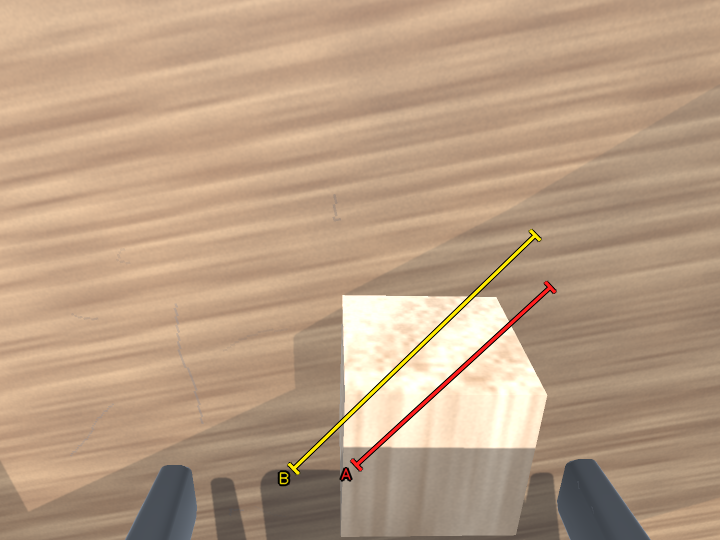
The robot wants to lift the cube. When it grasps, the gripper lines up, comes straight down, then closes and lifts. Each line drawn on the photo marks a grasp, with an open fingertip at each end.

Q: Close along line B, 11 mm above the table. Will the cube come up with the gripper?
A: Yes.
